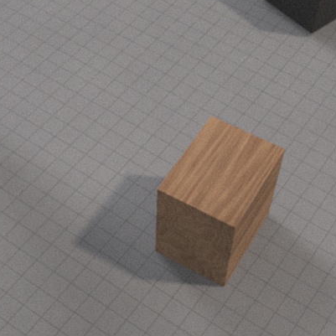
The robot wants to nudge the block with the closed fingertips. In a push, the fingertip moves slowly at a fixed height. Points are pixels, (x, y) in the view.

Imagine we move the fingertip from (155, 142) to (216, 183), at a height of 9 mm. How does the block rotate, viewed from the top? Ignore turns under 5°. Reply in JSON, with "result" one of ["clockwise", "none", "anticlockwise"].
{"result": "clockwise"}

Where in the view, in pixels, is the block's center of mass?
(217, 202)

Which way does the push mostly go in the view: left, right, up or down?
right
